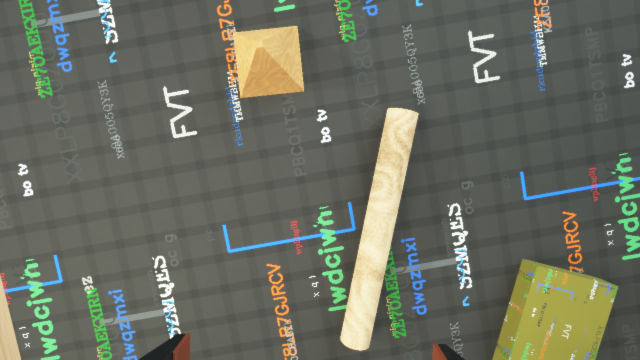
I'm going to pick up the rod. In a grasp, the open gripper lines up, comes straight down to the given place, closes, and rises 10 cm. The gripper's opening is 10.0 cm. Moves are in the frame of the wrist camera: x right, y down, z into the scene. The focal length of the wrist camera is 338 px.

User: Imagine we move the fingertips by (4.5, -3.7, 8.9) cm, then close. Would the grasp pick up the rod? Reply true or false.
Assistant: false
